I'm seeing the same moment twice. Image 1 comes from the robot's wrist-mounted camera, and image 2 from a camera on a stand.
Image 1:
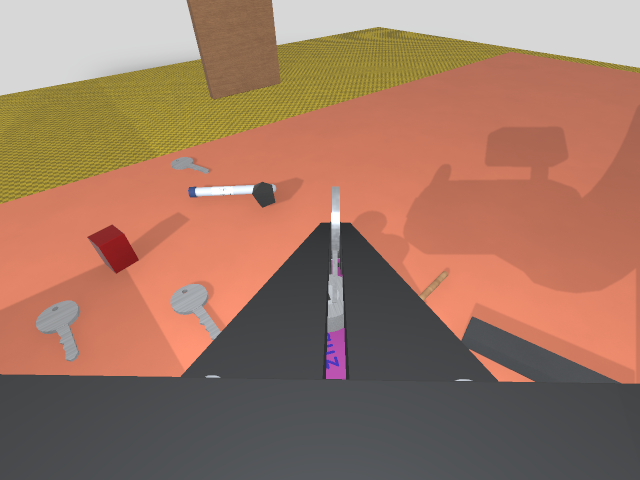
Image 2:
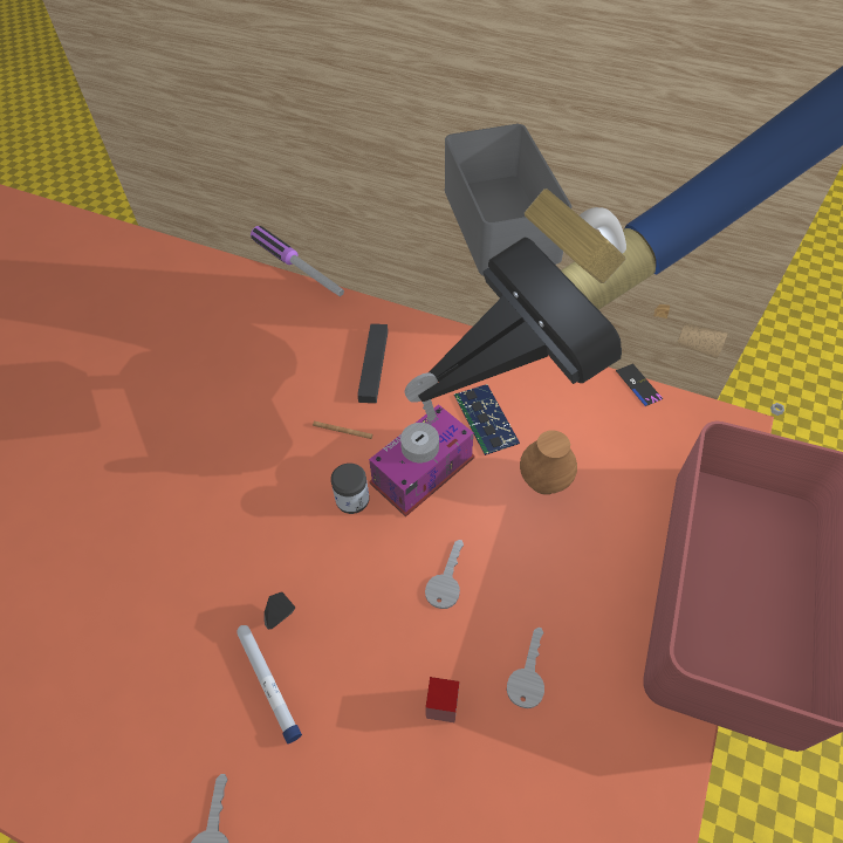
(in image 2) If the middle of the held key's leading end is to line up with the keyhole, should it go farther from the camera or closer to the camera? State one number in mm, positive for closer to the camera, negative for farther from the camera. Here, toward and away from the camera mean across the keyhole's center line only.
10
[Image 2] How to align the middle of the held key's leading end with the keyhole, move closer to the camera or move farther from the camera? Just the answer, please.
closer
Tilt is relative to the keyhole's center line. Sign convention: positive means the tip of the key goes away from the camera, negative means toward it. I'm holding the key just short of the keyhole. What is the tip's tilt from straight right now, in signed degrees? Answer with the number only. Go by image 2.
4
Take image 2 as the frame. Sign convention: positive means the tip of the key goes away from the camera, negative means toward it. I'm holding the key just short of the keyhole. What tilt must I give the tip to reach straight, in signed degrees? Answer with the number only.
-4
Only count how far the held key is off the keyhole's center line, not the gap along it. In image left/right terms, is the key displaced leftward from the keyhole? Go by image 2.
No
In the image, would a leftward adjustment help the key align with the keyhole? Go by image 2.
Yes
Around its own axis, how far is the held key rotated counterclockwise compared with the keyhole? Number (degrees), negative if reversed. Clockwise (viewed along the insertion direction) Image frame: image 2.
-16
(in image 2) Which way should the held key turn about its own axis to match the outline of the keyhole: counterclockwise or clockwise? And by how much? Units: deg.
16° counterclockwise
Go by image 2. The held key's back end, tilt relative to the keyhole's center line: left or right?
left
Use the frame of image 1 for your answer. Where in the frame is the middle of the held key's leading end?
[334, 301]
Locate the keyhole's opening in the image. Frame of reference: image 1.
[326, 294]
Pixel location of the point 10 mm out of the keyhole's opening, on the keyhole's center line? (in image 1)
[326, 282]
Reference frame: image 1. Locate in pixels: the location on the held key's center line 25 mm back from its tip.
[335, 259]
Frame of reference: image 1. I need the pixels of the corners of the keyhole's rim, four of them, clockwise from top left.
[322, 289], [326, 288], [330, 300], [326, 301]
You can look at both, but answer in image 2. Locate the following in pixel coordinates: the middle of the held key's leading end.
[431, 419]
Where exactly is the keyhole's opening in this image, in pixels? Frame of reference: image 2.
[419, 438]
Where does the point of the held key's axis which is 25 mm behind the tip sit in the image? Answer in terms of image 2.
[426, 402]
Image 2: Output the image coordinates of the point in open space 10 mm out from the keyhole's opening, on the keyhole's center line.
[419, 430]
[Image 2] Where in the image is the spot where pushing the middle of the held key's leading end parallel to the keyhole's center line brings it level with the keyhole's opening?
[432, 427]
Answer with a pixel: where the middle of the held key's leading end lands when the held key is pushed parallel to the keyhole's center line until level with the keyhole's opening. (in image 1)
[334, 315]
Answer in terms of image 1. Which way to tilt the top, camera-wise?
Toward the camera.
